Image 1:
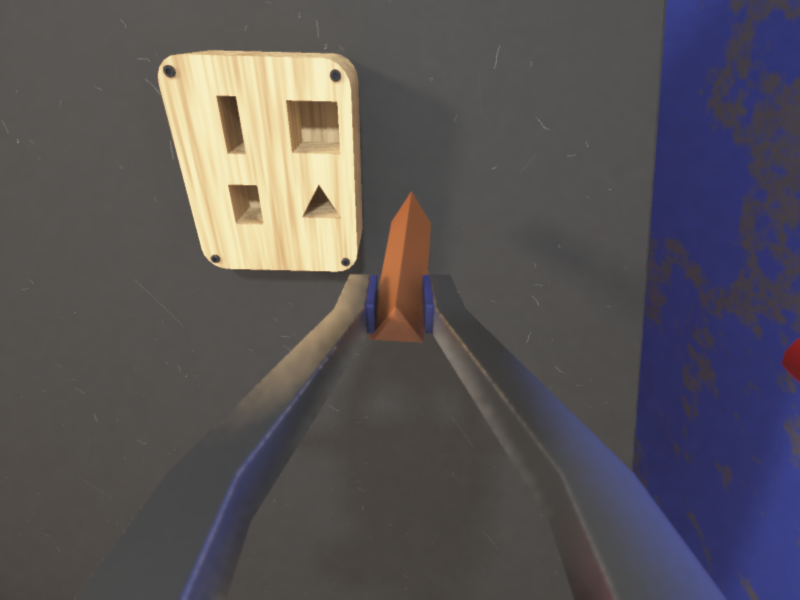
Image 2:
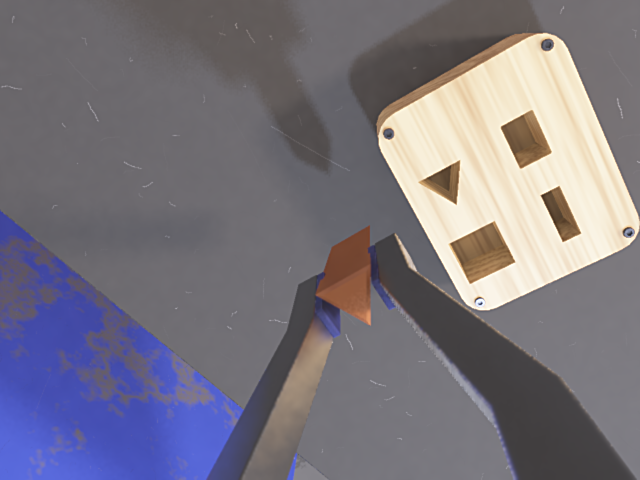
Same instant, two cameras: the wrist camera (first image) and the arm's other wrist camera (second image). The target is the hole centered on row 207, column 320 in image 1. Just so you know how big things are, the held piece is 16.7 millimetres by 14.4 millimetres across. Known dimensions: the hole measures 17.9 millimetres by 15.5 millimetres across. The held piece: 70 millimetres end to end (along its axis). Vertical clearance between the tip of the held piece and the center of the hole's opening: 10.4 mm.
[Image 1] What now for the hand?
Tilt the held piece's tail end 10° nearer to the camera, pivoting on its tip. Move the held piece 38.0 mm to the left and 12.3 mm further from the camera. Then slide it straight in.
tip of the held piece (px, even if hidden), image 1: [411, 211]
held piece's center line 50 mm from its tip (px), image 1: [401, 288]
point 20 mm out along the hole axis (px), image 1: [312, 225]
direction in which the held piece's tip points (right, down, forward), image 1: [0.09, -0.67, 0.74]
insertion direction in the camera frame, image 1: [0.01, -0.55, 0.84]
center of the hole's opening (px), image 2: [445, 182]
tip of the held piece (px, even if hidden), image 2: [357, 246]
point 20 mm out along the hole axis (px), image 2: [452, 196]
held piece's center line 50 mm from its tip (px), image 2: [353, 277]
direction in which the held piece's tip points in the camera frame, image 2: [0.07, -0.18, 0.98]
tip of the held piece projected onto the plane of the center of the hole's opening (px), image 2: [357, 237]
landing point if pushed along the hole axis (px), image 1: [411, 202]
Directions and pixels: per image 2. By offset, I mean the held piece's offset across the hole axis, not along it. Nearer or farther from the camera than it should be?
farther
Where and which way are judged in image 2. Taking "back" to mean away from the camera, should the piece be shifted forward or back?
forward
